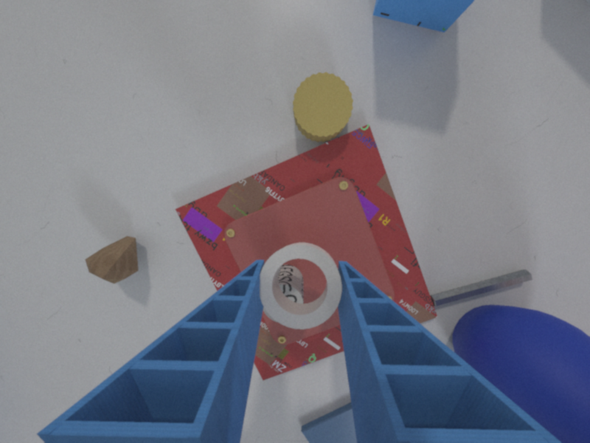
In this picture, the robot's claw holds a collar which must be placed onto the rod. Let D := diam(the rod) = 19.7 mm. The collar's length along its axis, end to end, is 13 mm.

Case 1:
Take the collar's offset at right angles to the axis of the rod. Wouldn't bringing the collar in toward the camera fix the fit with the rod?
No

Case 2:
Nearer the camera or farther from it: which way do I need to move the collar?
Farther from it.

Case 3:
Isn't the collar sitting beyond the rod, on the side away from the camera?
No

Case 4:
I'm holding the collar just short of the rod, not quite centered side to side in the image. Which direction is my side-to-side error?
Rightward.

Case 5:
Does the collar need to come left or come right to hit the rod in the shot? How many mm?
Left, 8 mm

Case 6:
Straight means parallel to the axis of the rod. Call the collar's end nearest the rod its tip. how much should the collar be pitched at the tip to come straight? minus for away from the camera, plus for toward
+11°

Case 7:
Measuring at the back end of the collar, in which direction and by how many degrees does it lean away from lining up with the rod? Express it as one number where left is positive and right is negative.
+6°

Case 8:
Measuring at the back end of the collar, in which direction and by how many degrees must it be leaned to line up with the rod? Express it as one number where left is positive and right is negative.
-6°
